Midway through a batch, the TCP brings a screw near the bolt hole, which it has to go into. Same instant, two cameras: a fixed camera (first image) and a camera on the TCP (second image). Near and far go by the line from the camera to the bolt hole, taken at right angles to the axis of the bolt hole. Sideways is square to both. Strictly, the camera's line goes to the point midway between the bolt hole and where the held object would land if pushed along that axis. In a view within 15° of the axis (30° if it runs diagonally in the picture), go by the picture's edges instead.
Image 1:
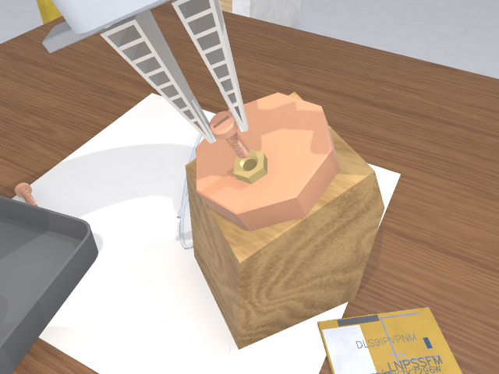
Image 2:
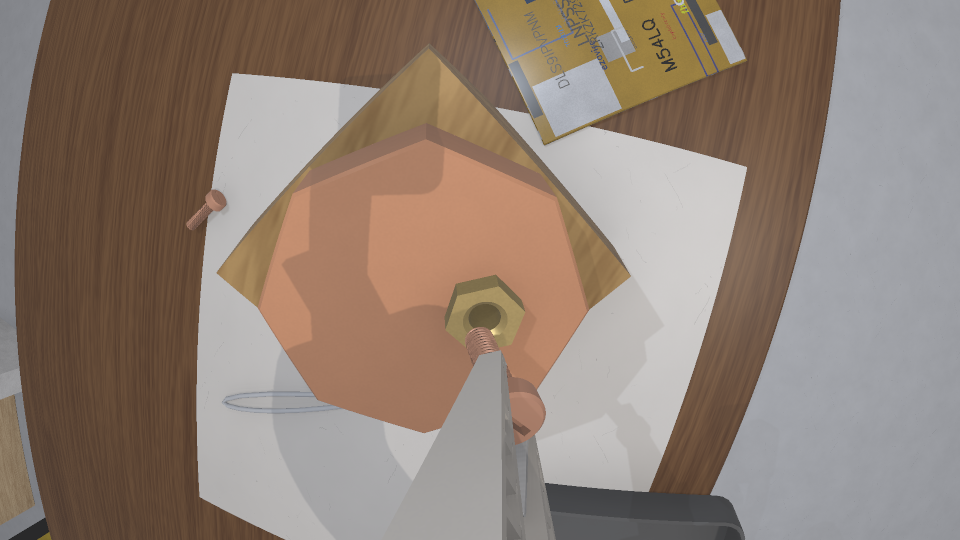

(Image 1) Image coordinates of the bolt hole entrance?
(248, 163)

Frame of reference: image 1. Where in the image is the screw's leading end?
(243, 153)

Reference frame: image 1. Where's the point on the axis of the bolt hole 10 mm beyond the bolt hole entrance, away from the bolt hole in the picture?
(242, 153)

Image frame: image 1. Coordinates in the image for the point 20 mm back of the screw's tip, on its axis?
(231, 136)

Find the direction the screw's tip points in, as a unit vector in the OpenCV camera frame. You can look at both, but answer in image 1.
[0.34, 0.44, 0.83]

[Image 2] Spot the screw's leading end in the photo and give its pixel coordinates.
(478, 339)

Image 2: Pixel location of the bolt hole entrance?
(485, 321)

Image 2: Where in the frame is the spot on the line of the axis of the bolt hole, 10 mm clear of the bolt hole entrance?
(489, 341)

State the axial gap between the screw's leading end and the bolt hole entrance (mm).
6.9

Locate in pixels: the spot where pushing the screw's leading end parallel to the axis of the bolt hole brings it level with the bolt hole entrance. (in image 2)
(476, 324)

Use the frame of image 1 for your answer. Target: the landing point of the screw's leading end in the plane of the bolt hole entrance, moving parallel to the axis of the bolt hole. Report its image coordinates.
(248, 160)

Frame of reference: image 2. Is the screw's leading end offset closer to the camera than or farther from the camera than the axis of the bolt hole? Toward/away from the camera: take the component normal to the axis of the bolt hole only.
farther

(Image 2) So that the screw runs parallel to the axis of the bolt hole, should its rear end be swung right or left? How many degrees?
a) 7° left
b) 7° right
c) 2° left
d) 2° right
a

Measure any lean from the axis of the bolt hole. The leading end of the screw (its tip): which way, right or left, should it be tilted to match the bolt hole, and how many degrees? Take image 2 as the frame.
Right, 7°

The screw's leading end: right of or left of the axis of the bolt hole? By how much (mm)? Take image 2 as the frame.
2.6 mm left

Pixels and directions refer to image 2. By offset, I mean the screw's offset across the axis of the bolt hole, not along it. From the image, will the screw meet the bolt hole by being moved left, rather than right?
No

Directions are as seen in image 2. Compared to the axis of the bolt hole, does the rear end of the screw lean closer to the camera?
yes

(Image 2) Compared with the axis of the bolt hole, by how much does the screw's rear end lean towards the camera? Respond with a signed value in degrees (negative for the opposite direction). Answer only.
2

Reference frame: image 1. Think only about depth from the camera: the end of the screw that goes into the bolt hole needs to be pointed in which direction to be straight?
Toward the camera
